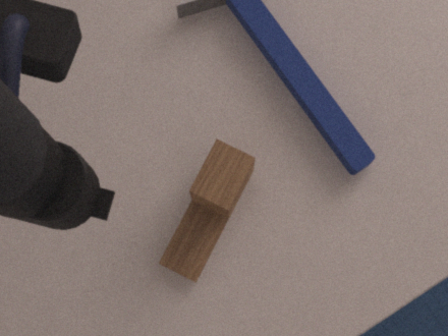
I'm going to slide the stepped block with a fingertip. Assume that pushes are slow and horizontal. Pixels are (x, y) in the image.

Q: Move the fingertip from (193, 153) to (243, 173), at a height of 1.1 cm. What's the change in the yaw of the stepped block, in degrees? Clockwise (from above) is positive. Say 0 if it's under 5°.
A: 43
